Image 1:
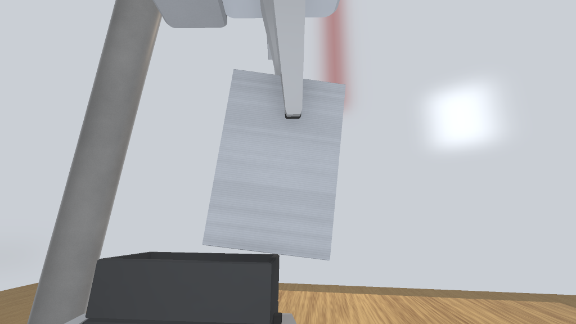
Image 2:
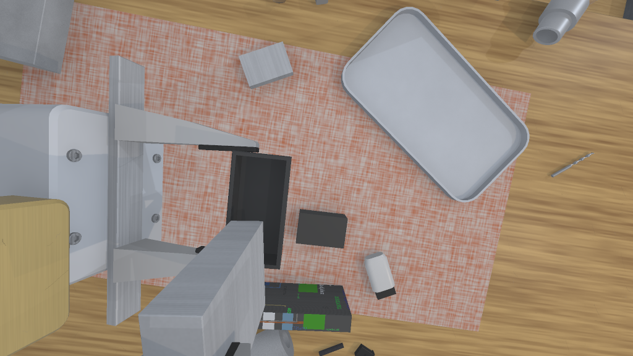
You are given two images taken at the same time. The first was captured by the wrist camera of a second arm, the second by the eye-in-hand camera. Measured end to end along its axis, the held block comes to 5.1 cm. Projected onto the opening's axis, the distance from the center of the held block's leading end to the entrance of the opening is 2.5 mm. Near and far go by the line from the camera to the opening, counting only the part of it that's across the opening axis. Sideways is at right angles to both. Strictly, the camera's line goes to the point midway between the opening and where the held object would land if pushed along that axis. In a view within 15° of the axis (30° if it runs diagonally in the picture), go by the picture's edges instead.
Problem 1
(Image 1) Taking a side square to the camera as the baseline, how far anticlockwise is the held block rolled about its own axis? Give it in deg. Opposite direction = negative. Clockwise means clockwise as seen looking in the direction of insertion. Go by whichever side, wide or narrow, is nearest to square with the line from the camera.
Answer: -1

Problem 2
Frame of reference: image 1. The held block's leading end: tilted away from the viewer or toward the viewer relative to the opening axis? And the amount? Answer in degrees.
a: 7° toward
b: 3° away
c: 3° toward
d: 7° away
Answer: d

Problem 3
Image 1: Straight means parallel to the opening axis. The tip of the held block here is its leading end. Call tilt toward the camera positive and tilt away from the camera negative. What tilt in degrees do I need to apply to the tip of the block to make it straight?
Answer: +7°

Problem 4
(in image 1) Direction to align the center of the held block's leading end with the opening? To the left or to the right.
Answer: left

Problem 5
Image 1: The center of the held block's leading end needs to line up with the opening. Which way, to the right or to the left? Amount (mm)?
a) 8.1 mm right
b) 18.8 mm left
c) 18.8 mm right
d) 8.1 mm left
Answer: b

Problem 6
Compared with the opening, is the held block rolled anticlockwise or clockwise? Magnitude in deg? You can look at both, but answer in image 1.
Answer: anticlockwise, 6°

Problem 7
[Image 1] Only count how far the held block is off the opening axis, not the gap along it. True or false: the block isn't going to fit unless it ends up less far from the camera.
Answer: False

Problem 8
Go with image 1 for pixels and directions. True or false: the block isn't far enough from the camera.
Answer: True

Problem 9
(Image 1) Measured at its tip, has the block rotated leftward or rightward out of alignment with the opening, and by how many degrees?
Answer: Leftward, 5°
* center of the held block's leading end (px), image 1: (267, 248)
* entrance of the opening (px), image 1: (200, 256)
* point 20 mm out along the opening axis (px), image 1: (207, 188)
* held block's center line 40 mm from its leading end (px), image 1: (284, 117)
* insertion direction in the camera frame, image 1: [-0.01, 0.96, -0.27]
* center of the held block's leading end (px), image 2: (248, 263)
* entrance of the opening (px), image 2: (256, 211)
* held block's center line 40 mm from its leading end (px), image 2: (202, 349)
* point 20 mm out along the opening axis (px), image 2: (247, 224)
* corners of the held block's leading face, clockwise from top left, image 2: (231, 220), (262, 220), (265, 304), (235, 303)
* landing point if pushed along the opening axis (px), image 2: (249, 261)
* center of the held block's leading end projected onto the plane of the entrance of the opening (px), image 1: (266, 258)

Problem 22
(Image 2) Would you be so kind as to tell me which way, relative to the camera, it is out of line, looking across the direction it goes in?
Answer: Away from the camera

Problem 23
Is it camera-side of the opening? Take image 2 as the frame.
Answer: No.

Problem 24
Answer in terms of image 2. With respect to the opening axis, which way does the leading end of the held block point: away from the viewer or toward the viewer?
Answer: toward

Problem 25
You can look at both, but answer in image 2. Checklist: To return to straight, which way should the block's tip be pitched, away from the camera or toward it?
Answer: The tip should be pitched 8° away from the camera.
